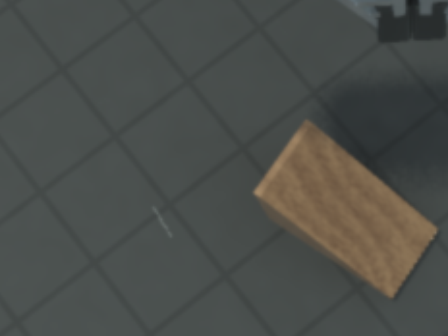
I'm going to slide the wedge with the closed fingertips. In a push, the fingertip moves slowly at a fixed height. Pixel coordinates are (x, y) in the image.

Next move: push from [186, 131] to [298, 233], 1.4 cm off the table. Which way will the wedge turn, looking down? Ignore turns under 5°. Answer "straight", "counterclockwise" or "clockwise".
counterclockwise
